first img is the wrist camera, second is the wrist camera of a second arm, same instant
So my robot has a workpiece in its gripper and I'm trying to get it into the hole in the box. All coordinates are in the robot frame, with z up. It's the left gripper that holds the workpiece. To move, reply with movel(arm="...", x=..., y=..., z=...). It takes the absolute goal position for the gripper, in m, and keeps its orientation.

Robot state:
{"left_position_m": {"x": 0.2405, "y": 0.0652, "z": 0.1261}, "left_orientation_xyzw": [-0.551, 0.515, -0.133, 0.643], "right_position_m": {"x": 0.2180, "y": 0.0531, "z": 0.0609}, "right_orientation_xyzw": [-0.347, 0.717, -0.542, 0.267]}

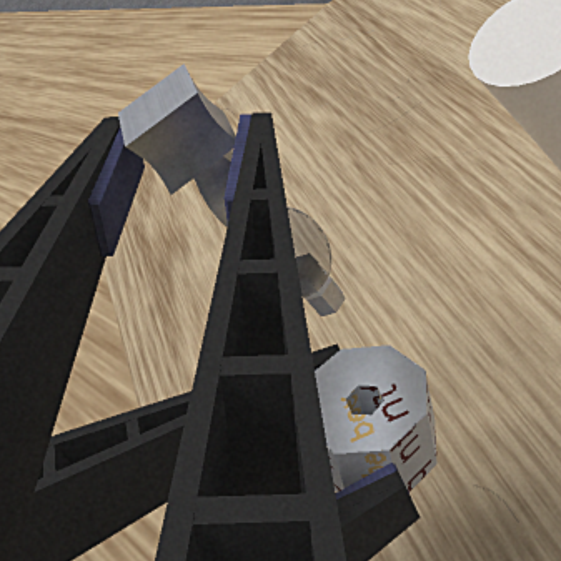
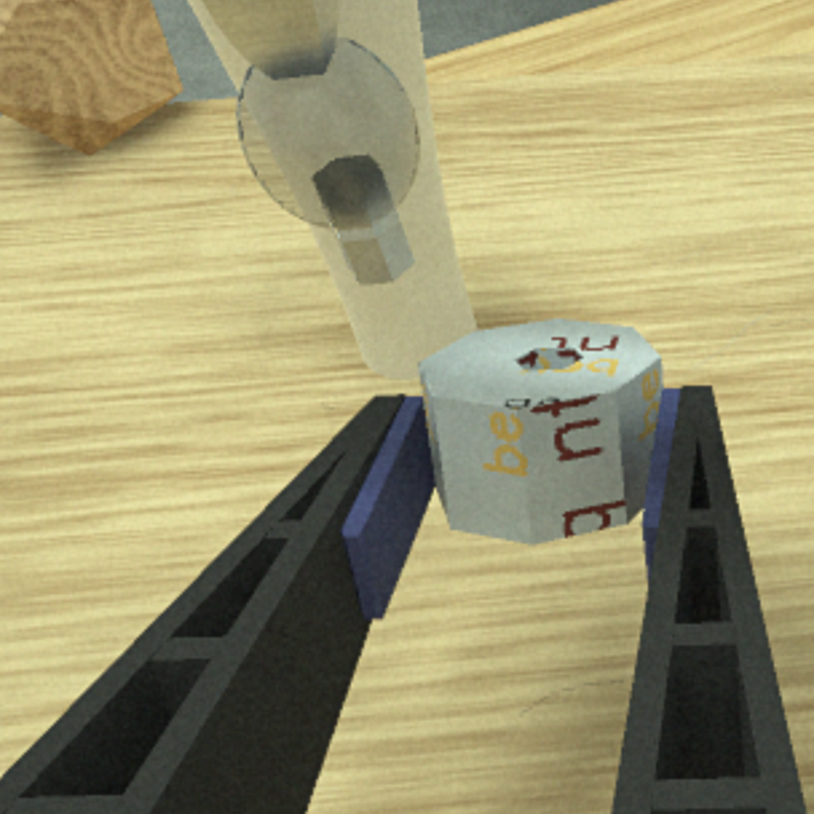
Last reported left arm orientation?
[-0.551, 0.515, -0.133, 0.643]

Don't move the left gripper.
movel(arm="left", x=0.2405, y=0.0652, z=0.1261)
